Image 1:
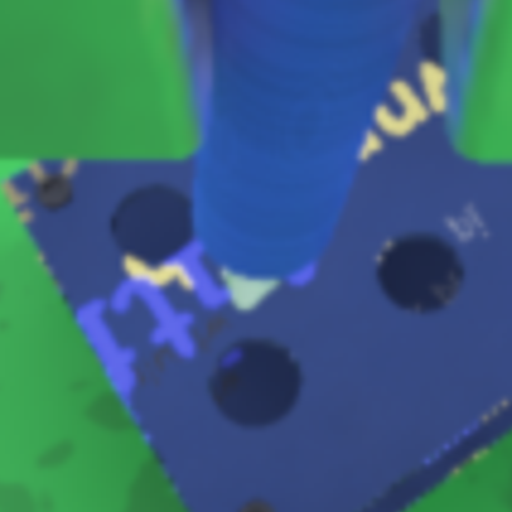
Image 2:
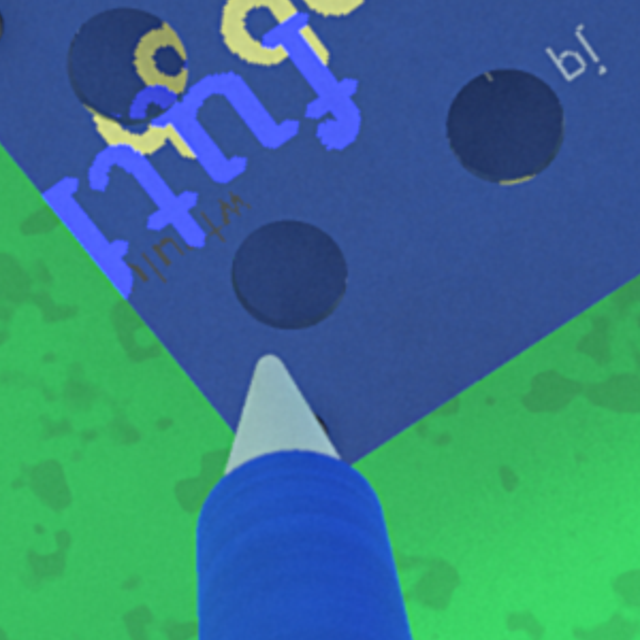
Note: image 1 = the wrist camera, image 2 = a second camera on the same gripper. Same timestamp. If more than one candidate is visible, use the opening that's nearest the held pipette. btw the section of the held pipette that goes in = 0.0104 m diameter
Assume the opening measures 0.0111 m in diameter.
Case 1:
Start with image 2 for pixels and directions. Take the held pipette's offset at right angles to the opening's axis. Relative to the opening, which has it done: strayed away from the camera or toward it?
toward

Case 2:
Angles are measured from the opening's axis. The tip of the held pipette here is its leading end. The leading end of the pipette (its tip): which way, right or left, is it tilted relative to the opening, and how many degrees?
Left, 7°

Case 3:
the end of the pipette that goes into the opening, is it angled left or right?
left
